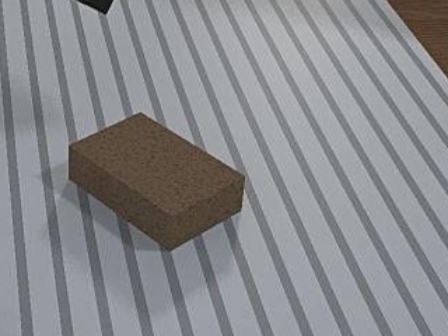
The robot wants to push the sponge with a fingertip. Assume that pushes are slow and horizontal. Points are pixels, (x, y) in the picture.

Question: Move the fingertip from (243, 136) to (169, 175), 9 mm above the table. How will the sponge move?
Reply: It slides along with almost no turn.
